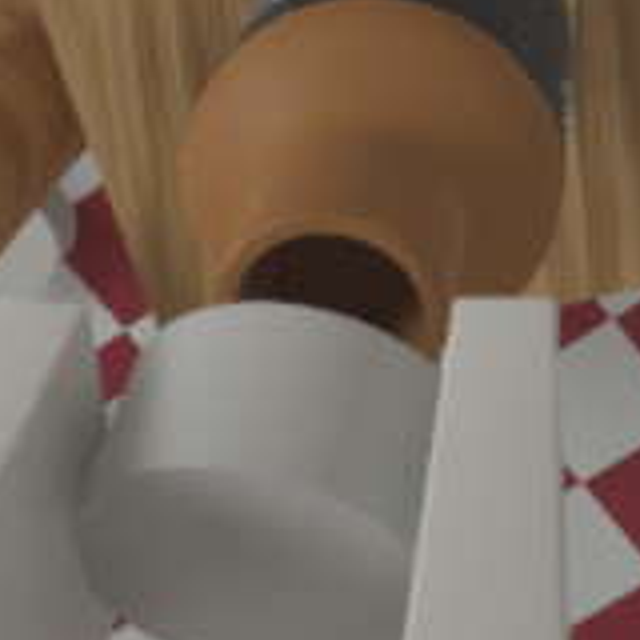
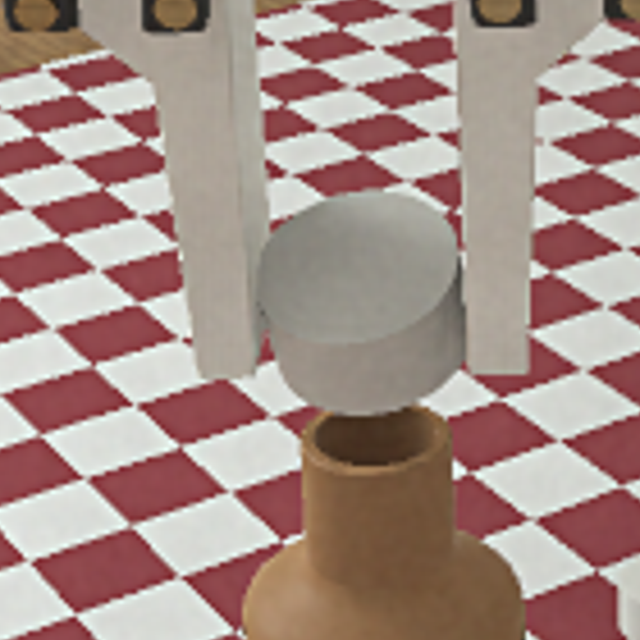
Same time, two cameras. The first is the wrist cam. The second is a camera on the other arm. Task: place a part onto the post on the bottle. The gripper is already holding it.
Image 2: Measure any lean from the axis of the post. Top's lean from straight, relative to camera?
20° toward the camera.
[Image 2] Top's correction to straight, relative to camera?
20° away from the camera.
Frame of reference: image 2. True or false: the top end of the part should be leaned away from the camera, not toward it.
True
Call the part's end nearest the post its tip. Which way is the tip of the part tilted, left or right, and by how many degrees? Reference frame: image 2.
Right, 8 degrees
